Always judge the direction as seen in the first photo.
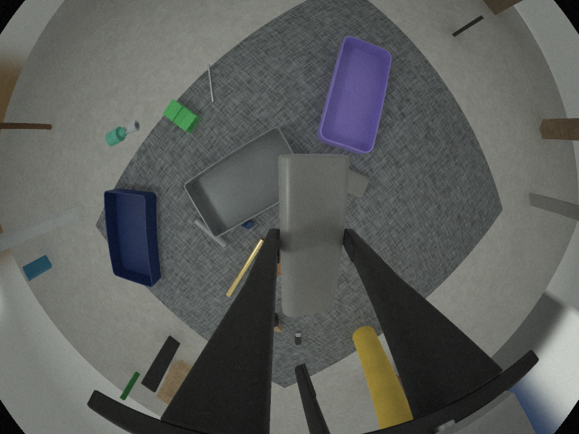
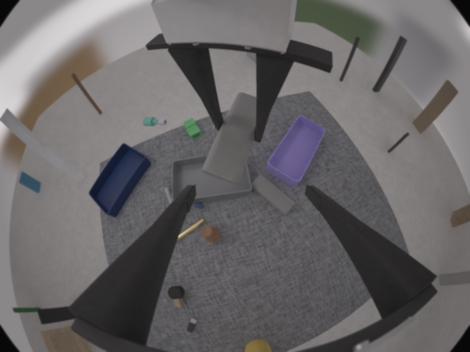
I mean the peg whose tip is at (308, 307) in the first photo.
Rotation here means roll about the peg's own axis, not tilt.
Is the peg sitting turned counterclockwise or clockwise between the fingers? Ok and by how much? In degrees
12° counterclockwise
